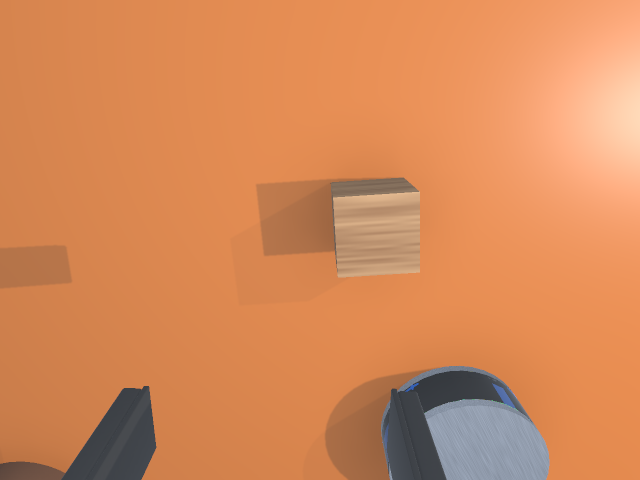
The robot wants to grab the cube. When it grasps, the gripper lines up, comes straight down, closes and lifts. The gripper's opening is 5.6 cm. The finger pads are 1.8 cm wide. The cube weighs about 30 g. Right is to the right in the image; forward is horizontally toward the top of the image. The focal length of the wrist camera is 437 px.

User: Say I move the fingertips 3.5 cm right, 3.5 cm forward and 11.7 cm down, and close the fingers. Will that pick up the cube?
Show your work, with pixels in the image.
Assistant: Open fingertips: (308, 183) and (427, 185)
Their height above the table: 1.7 cm
Way in: clear.
The fingers overlap it by 2.0 cm from their tips.
Width at the pads: 3.7 cm
Once gripped, the pads press on it head-on.
Weight: about 30 g
Center of mass: (372, 224), 1.7 cm horizontally from the middle of where it's gripped
The pads can hold that.
Answer: Yes

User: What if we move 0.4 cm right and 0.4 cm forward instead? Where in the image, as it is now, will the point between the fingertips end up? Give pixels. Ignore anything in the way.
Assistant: (286, 402)

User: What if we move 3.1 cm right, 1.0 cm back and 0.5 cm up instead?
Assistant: (402, 468)
